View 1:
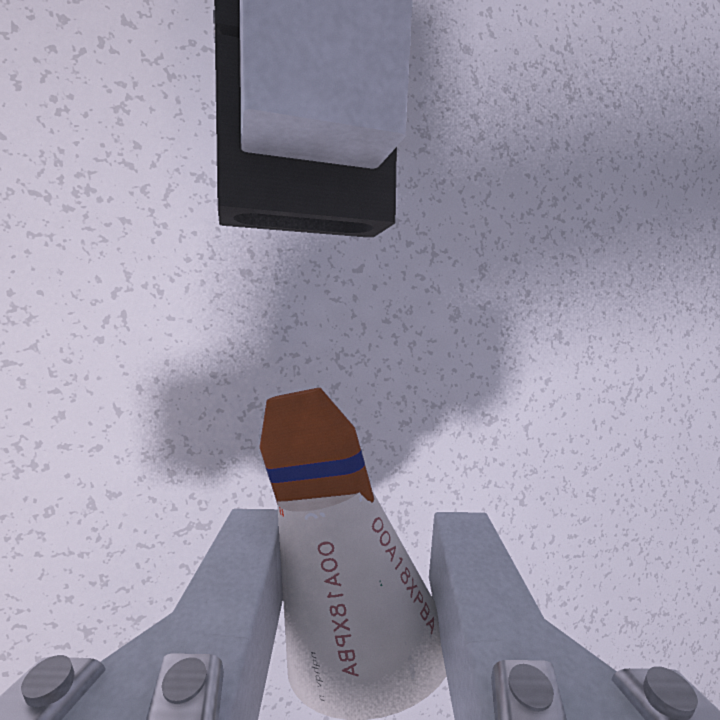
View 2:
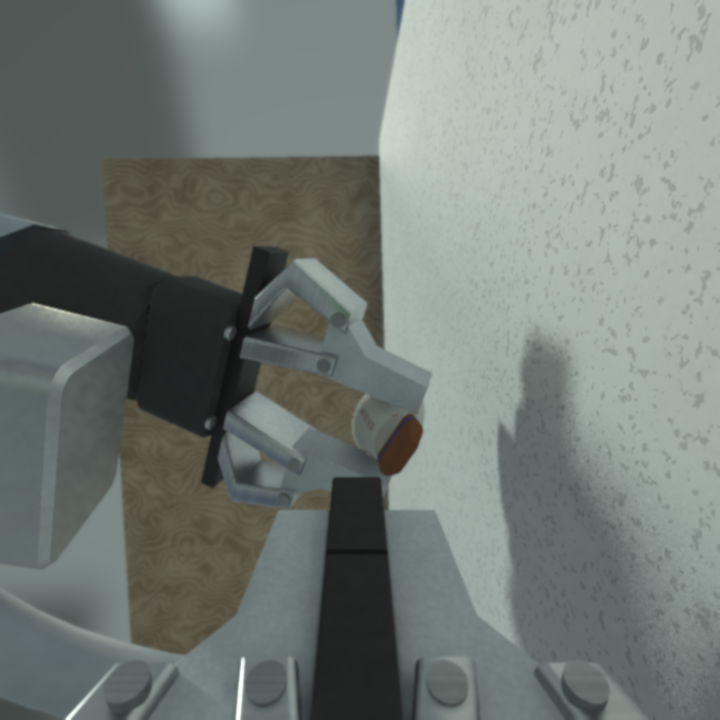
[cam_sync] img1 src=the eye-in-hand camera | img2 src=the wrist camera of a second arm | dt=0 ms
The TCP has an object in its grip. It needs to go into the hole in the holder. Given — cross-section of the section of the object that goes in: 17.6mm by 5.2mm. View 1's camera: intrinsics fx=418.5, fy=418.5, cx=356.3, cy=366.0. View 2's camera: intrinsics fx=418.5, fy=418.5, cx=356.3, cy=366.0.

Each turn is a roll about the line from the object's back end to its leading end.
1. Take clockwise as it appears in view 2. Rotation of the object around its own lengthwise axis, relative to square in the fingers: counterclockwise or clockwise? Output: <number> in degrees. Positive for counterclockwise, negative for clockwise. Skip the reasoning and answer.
-16
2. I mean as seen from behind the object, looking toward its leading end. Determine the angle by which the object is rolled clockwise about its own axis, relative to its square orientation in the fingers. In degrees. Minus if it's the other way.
-16
